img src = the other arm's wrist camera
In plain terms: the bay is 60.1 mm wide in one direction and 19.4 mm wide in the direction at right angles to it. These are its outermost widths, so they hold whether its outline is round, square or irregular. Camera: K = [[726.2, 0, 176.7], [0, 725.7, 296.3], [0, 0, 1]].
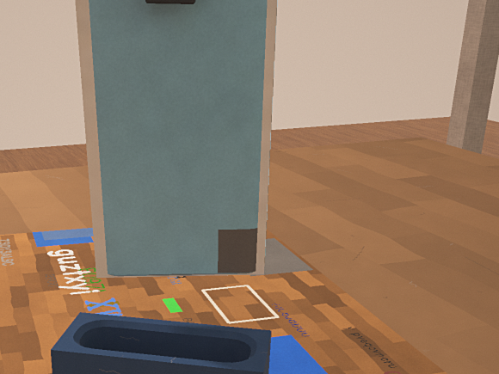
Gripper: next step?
Swing the held notebook's top 5 deg further from the camera, pivoting on its bottom. Roll it 12 deg clockwise, as seen from its top. Shift the held notebook 5.8 mm to the left and 17.9 mm nearer to the camera. Then slide it straight in.
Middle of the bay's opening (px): (164, 339)
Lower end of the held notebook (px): (181, 265)
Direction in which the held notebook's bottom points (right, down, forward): [0.01, 0.88, 0.48]
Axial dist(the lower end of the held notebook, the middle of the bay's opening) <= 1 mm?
No
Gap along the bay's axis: 20.7 mm
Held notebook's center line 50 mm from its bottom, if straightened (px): (182, 124)
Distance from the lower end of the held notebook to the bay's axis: 18.9 mm
